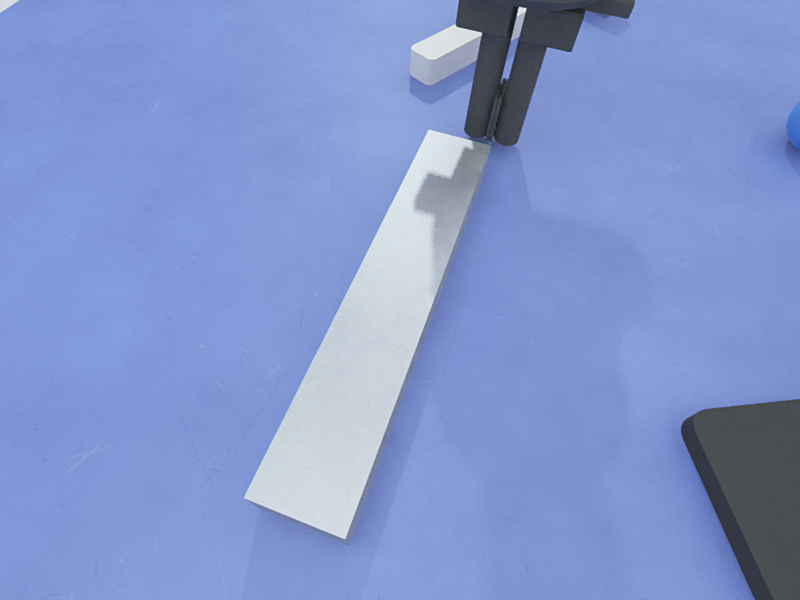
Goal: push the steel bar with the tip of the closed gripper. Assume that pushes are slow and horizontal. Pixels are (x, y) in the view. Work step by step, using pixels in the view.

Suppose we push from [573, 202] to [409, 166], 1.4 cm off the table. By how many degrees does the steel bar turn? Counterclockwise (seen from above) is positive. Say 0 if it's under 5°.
Center of mass: [397, 292]
Looking along the push, its line passes 7.5 cm right of the center of mass.
Pushing on the right turns it counterclockwise.
Answer: 24
